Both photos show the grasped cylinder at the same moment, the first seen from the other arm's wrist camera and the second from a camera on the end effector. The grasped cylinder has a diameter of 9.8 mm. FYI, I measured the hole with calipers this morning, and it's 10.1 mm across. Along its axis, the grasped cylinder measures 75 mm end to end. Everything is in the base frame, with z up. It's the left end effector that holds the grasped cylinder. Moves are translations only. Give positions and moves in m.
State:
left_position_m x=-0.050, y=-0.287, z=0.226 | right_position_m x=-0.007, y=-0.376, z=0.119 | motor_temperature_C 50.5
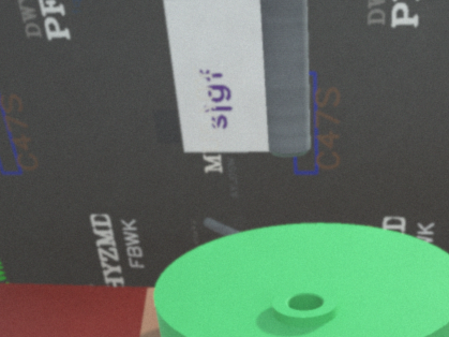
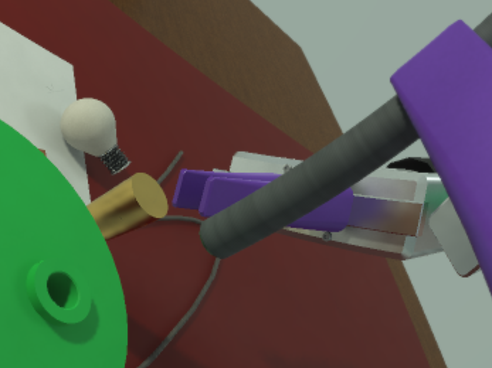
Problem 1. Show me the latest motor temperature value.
50.5 C

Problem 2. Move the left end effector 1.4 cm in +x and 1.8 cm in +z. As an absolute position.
x=-0.036, y=-0.287, z=0.244

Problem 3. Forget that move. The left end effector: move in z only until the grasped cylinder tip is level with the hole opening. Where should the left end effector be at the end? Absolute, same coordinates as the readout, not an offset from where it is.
x=-0.050, y=-0.287, z=0.185
